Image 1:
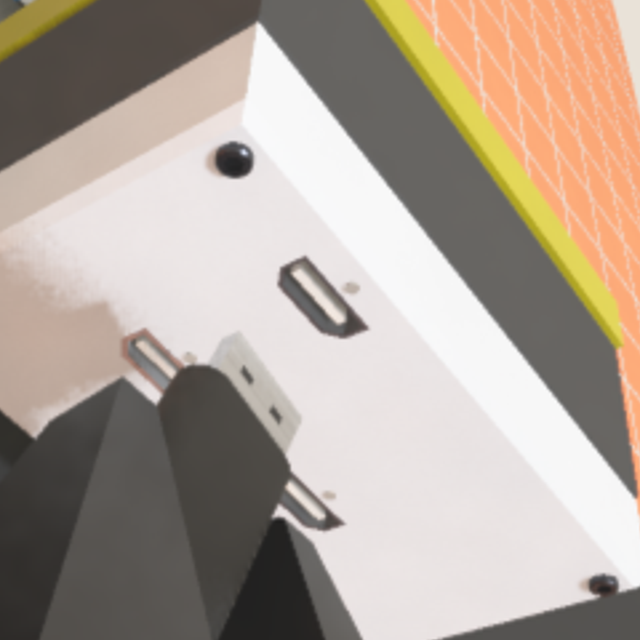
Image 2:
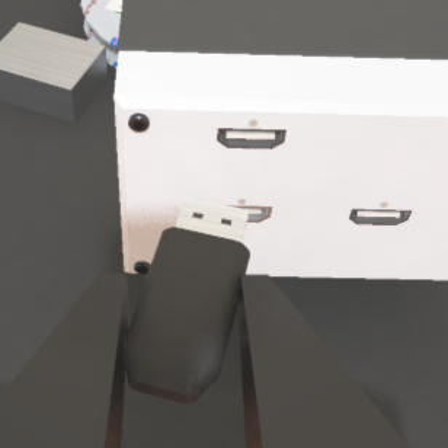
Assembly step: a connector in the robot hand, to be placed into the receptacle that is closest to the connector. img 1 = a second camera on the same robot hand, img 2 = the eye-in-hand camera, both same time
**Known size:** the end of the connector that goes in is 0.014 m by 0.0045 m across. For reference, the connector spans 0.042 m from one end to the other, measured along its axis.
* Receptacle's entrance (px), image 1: (318, 301)
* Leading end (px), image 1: (258, 379)
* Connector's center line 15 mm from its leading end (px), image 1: (216, 458)
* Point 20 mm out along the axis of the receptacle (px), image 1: (310, 413)
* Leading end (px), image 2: (216, 208)
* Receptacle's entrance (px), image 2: (250, 138)
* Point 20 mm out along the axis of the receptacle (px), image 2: (256, 203)
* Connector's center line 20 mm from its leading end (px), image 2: (192, 287)
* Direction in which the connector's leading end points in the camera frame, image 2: [0.27, -0.79, 0.56]
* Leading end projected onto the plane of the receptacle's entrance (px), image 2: (214, 144)
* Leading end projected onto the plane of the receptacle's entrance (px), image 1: (270, 268)
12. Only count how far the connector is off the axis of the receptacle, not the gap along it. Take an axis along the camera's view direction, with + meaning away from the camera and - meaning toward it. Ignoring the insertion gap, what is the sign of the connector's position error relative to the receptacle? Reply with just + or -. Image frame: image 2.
+
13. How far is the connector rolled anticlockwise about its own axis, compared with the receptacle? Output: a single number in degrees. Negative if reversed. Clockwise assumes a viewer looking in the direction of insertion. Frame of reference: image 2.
2
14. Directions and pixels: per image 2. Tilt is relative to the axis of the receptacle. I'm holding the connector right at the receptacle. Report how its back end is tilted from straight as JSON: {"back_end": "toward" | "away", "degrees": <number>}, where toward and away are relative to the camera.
{"back_end": "away", "degrees": 4}
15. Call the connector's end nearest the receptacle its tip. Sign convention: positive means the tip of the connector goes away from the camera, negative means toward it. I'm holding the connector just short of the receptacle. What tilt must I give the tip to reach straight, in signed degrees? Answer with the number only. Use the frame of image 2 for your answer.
4
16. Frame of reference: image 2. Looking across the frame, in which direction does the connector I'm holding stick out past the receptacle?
To the left.
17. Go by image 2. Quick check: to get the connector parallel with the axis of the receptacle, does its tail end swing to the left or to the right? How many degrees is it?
16° right
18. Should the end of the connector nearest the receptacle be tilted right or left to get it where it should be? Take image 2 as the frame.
left
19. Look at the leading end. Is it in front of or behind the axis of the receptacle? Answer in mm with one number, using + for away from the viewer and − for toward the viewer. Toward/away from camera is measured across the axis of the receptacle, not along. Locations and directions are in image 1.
-5.2
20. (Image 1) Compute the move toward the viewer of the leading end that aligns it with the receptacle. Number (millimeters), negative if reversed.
-5.2
